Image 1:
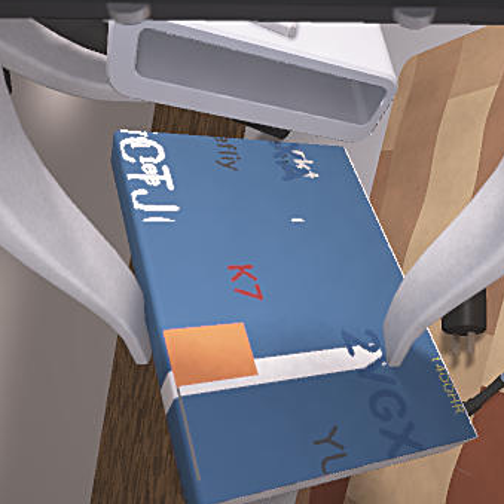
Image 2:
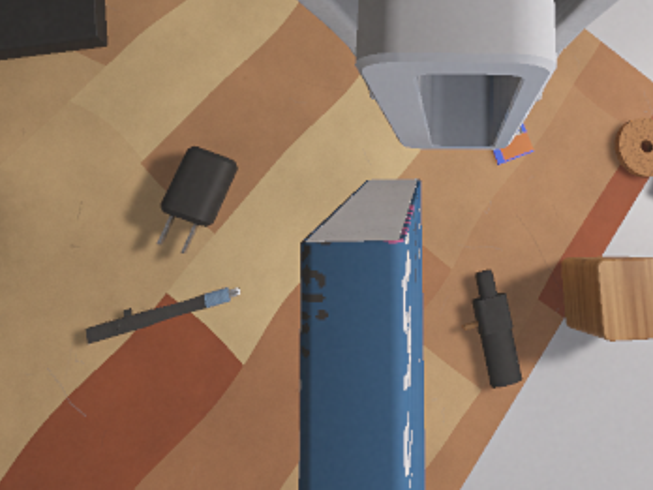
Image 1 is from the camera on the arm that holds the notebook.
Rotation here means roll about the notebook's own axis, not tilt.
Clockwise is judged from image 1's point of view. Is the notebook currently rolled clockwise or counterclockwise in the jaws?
clockwise
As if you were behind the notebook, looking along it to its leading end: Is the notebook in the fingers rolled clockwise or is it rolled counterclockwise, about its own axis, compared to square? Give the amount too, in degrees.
clockwise, 20°
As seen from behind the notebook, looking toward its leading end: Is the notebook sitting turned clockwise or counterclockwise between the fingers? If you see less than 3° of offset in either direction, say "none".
clockwise
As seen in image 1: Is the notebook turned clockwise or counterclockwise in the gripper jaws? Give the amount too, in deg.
clockwise, 20°
